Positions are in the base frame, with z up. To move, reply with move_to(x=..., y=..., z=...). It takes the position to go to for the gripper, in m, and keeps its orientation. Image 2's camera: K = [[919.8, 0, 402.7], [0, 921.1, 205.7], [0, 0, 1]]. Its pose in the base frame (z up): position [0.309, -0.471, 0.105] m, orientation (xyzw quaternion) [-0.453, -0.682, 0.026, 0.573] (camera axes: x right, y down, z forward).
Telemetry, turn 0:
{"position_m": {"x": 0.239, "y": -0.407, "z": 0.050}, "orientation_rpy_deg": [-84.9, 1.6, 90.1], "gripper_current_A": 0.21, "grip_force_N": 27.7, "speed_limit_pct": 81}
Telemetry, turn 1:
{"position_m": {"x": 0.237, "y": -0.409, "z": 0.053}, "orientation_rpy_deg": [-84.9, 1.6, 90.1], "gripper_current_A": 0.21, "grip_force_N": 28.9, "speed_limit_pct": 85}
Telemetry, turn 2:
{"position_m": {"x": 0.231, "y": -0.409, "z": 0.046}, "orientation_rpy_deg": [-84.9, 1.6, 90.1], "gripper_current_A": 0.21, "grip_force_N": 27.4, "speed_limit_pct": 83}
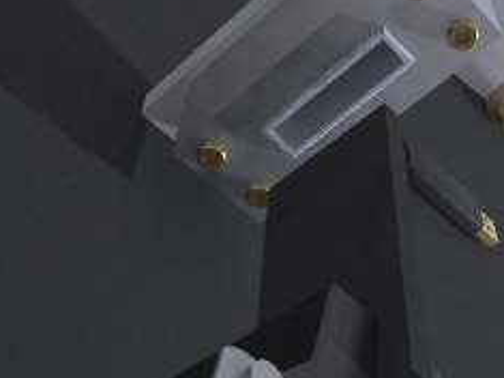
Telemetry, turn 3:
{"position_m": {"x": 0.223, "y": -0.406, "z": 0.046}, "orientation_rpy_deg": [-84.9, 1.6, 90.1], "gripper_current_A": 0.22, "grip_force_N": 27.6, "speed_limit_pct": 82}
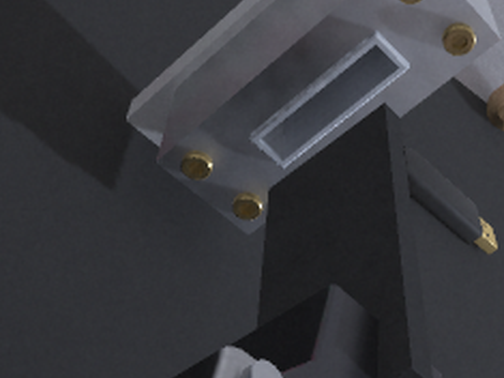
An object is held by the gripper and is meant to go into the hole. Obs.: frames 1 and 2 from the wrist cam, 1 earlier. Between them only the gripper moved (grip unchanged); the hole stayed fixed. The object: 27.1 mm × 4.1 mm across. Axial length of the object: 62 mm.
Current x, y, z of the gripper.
{"x": 0.223, "y": -0.406, "z": 0.046}
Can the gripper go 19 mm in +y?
move_to(x=0.223, y=-0.387, z=0.046)
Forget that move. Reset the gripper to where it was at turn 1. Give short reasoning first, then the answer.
Now at {"x": 0.223, "y": -0.406, "z": 0.046}
Move by {"x": 0.014, "y": -0.003, "z": 0.007}
x: 0.223 + 0.014 = 0.237
y: -0.406 - 0.003 = -0.409
z: 0.046 + 0.007 = 0.053
Final answer: move_to(x=0.237, y=-0.409, z=0.053)
